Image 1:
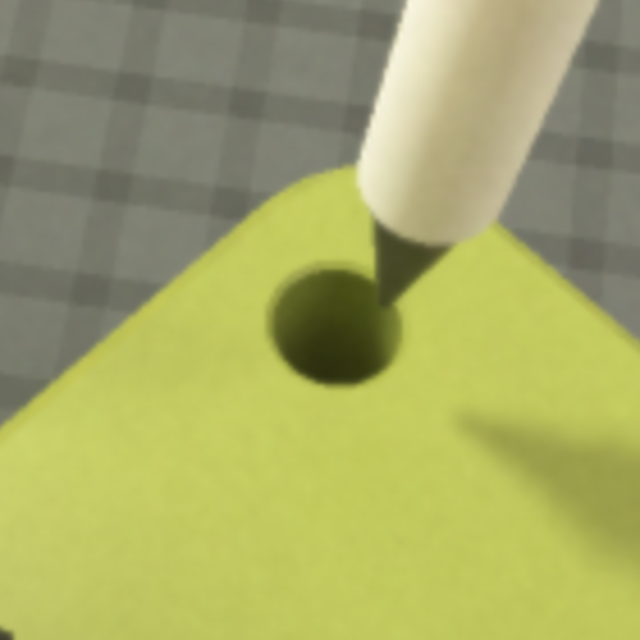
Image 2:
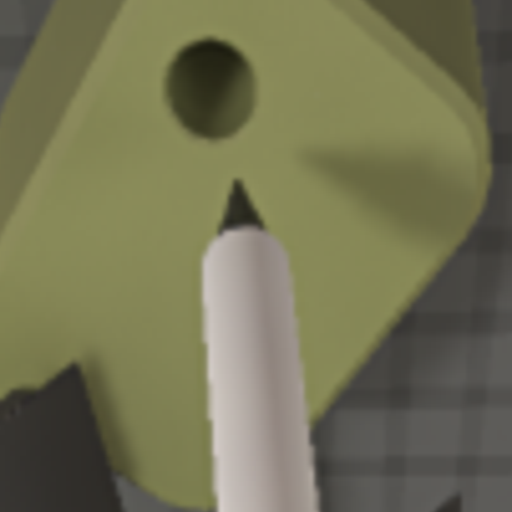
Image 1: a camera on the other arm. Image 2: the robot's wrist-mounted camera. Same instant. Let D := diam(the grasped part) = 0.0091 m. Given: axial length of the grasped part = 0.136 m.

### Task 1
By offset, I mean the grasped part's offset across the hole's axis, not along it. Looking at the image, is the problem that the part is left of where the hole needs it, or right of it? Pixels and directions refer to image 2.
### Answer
It's right of it.
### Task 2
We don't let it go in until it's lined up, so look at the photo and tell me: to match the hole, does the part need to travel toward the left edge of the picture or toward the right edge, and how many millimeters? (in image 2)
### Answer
Toward the left edge, 3.1 mm
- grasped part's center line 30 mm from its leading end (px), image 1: (480, 52)
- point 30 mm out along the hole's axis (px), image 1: (378, 103)
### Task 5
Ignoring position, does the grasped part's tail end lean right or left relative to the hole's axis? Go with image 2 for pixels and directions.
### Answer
right
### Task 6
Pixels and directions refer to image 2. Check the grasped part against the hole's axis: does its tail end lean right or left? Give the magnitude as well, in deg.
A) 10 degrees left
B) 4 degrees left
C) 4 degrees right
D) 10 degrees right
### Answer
C
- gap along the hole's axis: 11.0 mm
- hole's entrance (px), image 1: (337, 323)
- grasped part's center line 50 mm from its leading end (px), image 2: (265, 484)
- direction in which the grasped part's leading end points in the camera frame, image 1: [-0.09, 0.42, 0.90]
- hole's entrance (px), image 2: (212, 93)
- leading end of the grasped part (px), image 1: (385, 303)
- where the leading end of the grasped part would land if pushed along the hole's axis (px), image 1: (369, 370)
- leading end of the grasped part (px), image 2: (237, 183)
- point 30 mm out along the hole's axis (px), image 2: (205, 254)
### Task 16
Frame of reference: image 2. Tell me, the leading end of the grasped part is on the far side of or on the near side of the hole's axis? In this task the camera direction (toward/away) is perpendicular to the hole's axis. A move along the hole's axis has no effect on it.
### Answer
far side
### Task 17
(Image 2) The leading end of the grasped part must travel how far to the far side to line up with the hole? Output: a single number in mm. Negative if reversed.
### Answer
-3.2
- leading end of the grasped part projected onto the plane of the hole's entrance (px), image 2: (238, 127)
